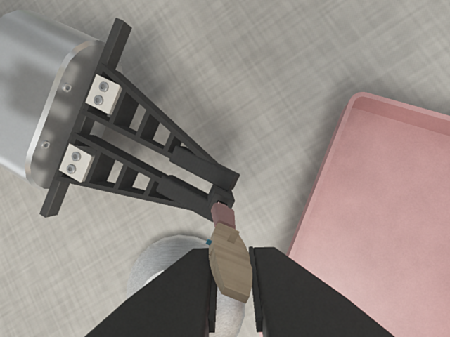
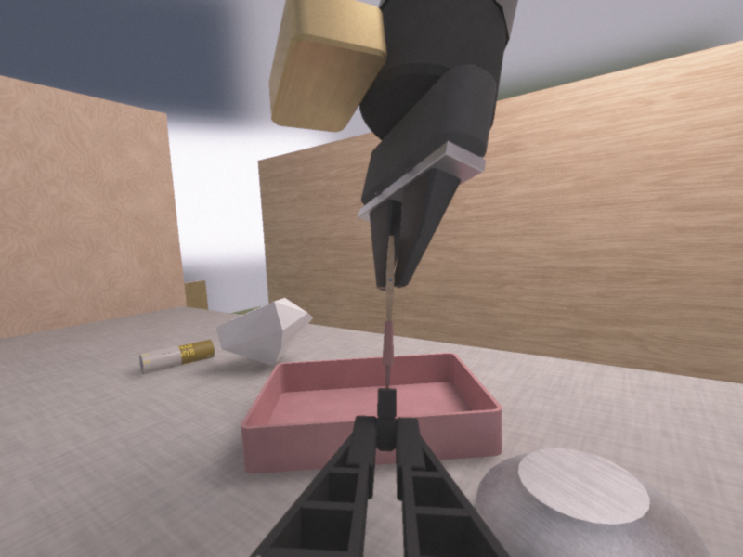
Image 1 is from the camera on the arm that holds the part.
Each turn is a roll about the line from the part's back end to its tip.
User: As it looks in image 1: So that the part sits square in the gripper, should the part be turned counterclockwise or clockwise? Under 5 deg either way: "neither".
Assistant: counterclockwise
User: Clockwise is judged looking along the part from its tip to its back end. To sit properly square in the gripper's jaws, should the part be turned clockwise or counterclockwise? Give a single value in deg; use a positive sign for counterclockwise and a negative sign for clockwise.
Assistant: -27
